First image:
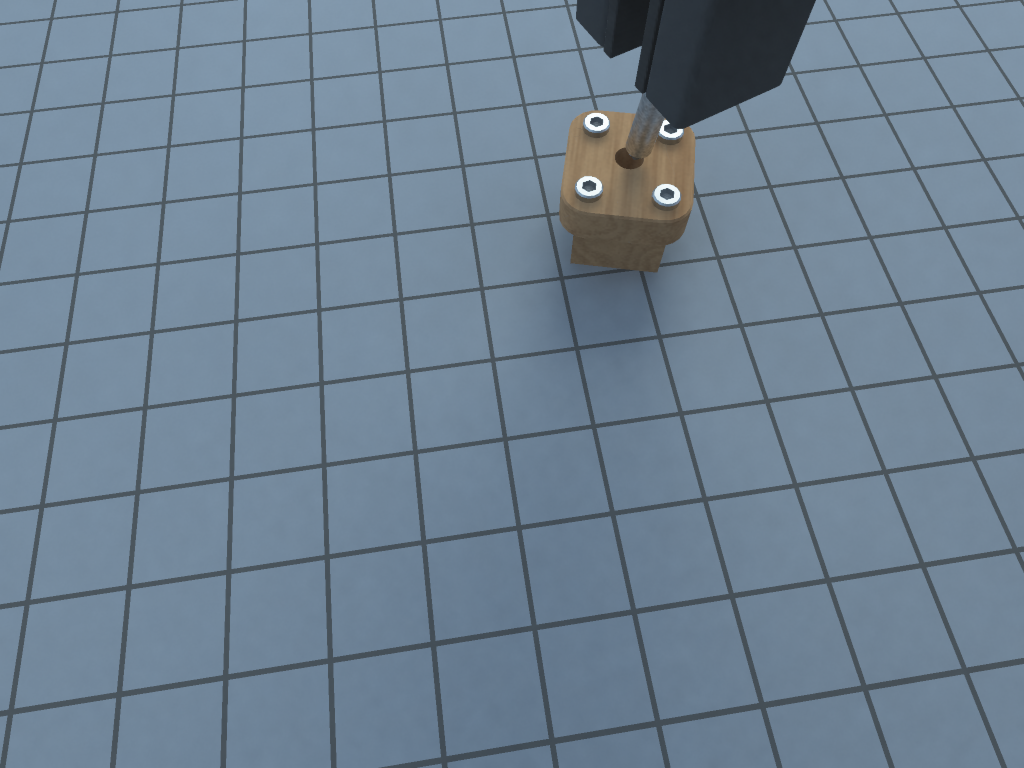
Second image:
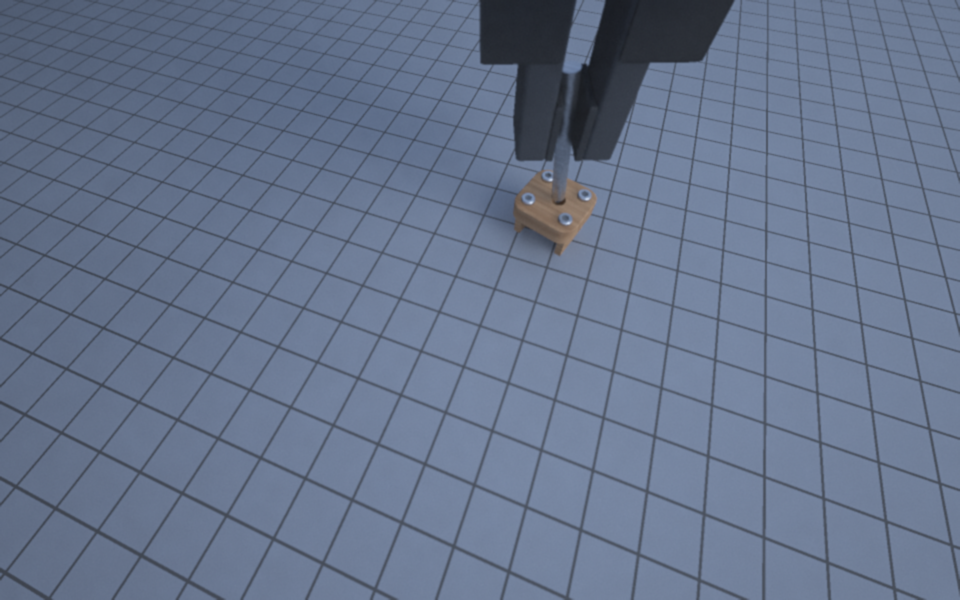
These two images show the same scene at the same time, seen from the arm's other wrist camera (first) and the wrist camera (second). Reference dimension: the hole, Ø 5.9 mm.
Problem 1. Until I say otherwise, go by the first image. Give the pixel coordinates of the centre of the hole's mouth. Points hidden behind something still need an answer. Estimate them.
(629, 158)

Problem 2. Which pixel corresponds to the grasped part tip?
(635, 157)

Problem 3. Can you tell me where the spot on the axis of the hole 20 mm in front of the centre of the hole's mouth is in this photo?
(645, 76)

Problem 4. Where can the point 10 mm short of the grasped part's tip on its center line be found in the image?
(647, 123)

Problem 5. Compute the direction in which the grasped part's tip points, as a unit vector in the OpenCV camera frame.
[-0.07, 0.34, 0.94]

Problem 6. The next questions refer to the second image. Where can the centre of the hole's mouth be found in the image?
(558, 200)

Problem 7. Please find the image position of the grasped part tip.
(557, 201)

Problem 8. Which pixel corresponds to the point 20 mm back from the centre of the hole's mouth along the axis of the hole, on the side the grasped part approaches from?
(570, 160)

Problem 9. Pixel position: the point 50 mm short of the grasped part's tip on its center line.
(570, 76)

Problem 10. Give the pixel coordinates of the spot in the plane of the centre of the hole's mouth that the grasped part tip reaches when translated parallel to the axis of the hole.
(557, 201)

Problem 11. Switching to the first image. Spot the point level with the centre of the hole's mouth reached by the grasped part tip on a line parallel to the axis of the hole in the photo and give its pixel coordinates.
(634, 158)

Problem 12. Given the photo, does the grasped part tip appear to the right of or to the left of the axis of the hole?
right

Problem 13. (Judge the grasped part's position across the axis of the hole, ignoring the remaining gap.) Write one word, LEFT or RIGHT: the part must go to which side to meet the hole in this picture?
LEFT

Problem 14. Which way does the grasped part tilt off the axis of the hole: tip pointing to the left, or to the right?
left

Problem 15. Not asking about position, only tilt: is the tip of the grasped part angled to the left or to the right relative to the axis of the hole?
left

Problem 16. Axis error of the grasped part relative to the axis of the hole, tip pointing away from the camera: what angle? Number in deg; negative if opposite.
5

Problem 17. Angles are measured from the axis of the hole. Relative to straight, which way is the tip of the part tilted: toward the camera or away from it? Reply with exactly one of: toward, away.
away
